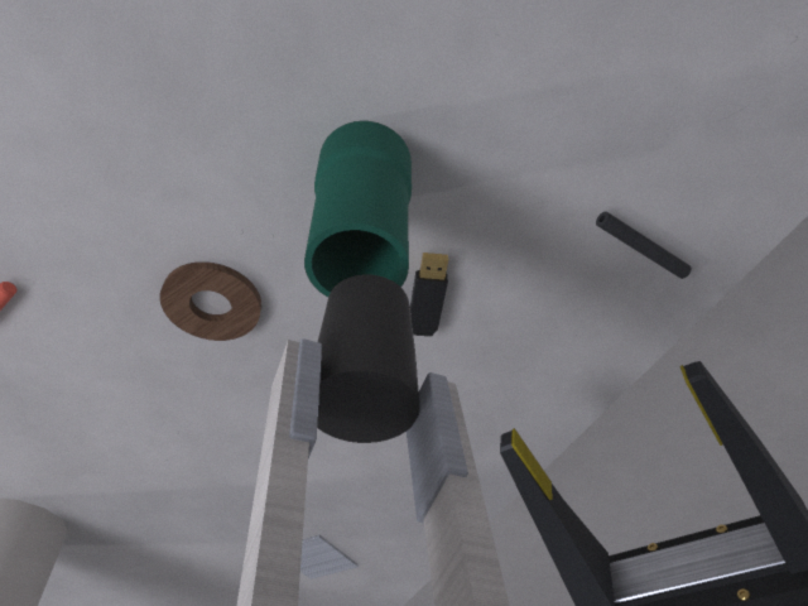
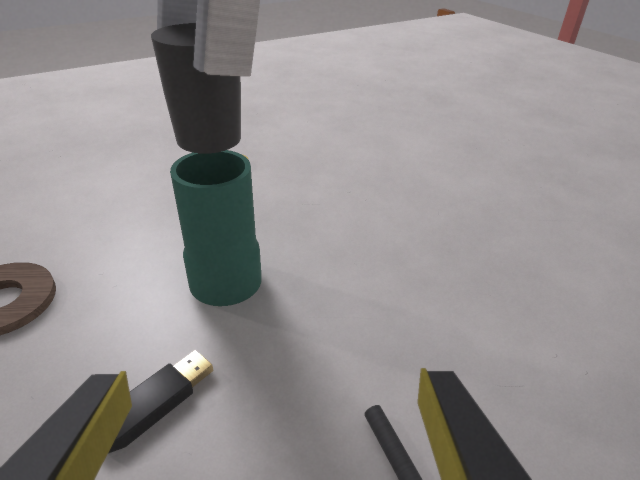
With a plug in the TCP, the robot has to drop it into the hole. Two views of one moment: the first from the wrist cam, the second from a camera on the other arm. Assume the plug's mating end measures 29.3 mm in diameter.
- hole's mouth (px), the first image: (356, 266)
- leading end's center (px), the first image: (368, 306)
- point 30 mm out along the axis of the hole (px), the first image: (351, 329)
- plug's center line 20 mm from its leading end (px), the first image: (365, 351)
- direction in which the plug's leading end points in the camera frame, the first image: [0.00, -0.67, 0.74]
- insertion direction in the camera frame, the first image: [0.00, -0.67, 0.74]
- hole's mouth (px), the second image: (210, 167)
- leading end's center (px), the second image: (209, 138)
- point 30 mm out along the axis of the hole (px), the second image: (202, 102)
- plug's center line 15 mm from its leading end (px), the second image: (204, 103)
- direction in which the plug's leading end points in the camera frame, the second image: [-0.03, 0.79, 0.61]
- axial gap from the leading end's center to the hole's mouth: 16.3 mm
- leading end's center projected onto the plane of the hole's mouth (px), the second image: (213, 173)
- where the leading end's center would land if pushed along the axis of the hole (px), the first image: (370, 273)
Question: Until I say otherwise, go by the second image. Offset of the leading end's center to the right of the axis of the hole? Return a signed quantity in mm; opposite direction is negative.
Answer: 0.8
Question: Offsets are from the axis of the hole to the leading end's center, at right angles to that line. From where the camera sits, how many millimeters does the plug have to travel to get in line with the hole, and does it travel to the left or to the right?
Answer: 0.8 mm, to the left
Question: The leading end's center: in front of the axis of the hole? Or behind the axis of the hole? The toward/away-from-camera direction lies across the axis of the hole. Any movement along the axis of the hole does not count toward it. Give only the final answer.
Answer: in front
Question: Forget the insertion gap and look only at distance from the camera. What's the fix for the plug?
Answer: Move it away from the camera.
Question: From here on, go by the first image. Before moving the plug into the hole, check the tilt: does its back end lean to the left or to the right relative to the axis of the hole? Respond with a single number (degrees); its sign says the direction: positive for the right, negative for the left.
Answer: 0
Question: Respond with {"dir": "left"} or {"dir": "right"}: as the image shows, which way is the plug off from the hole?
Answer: {"dir": "right"}
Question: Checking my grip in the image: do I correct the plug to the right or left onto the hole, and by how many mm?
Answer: Left, 4.8 mm
